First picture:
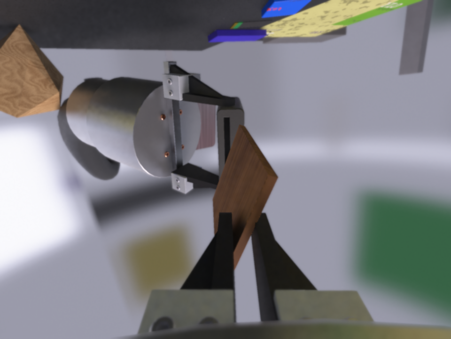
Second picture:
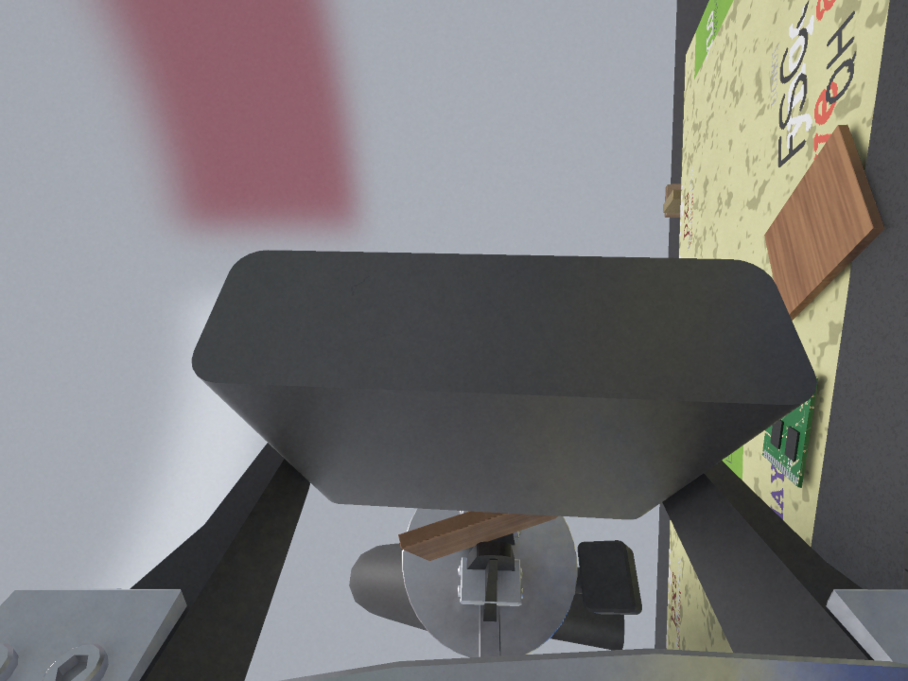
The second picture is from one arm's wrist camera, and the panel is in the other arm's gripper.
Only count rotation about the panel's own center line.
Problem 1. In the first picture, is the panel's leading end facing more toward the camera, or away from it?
Away

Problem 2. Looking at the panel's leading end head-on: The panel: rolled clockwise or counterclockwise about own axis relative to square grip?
Counterclockwise

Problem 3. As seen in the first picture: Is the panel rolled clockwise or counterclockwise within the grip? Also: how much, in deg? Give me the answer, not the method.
Clockwise, 19°

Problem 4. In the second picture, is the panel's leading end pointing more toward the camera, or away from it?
Toward
